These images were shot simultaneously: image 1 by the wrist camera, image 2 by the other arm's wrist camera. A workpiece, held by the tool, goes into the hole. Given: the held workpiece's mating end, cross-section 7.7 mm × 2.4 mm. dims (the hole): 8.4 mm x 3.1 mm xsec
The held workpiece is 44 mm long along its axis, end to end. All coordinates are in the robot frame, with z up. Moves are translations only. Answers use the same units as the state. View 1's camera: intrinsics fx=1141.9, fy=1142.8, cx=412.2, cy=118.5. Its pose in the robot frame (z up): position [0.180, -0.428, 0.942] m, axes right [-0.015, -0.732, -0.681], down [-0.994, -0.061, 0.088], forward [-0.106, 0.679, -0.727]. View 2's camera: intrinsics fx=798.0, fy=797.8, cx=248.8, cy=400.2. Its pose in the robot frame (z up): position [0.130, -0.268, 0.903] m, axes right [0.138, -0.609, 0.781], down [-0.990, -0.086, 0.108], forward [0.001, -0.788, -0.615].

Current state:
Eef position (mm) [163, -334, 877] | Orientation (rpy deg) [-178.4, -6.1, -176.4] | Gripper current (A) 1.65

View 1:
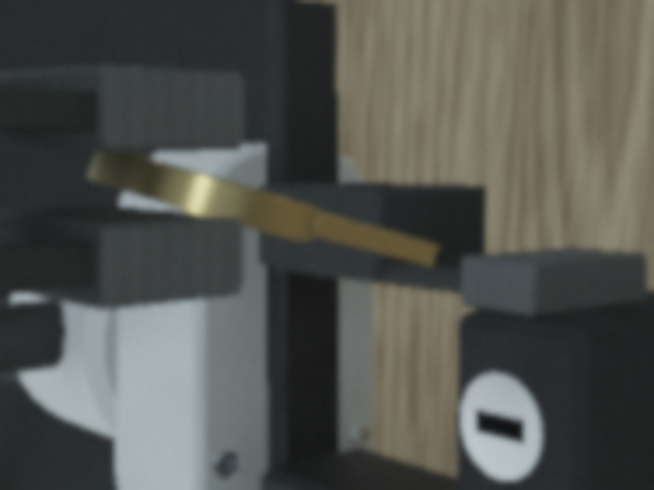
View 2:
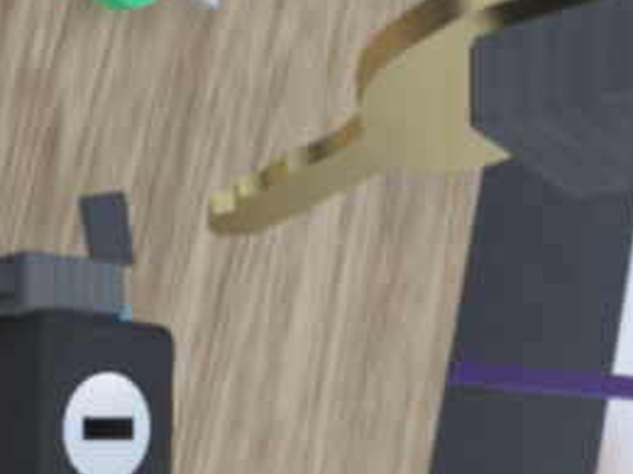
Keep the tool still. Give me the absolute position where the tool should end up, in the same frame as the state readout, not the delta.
[163, -334, 877]
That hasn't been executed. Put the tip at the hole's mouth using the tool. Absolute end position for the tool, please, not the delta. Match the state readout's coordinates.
[138, -334, 864]
